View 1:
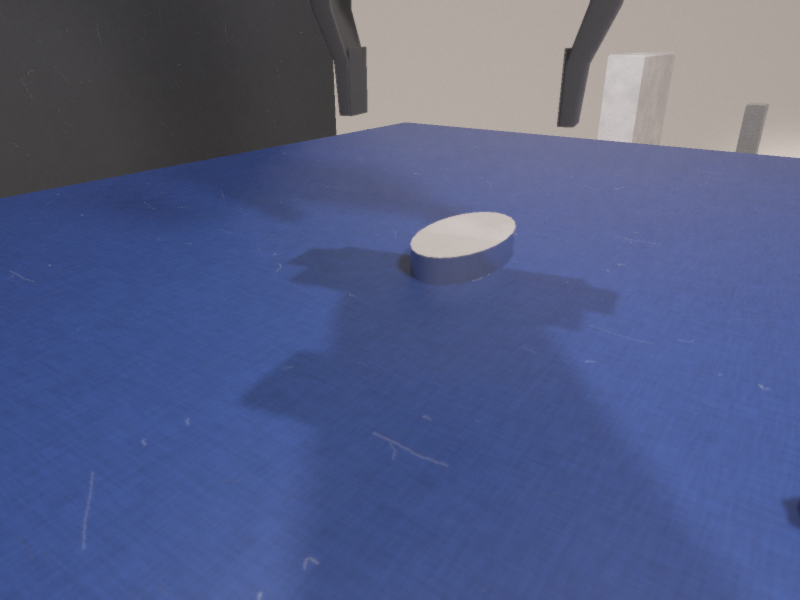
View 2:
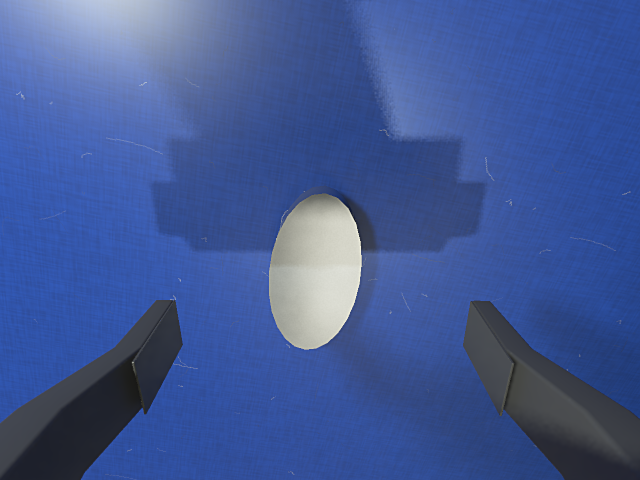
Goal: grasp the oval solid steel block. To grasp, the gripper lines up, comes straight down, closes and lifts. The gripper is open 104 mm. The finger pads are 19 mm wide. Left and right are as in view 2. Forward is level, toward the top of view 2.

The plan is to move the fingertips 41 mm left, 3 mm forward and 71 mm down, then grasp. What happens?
A finger hits the oval solid steel block on the way in.

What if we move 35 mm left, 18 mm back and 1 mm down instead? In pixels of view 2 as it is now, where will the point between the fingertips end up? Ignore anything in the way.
[231, 361]

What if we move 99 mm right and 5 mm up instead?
[606, 332]

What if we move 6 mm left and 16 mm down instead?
[306, 299]
